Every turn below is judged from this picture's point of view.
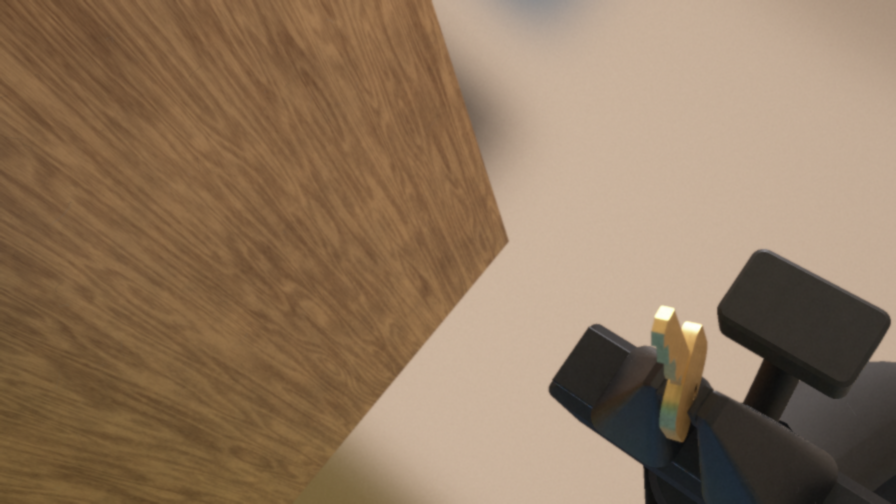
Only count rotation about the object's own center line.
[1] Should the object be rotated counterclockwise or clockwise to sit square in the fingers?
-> Clockwise

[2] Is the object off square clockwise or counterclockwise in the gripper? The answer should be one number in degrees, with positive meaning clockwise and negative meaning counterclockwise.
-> -18.7

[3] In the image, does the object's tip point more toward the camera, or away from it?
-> Toward
